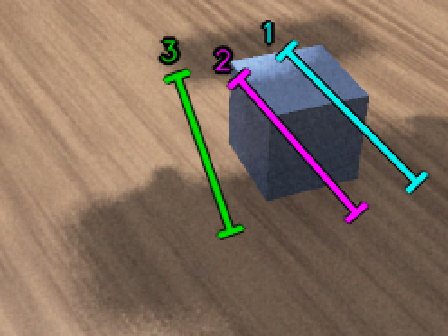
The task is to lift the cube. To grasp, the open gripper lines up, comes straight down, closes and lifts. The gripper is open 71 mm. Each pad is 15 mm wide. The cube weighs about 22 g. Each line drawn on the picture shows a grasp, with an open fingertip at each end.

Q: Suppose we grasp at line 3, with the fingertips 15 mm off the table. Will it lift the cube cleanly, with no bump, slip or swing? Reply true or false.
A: false
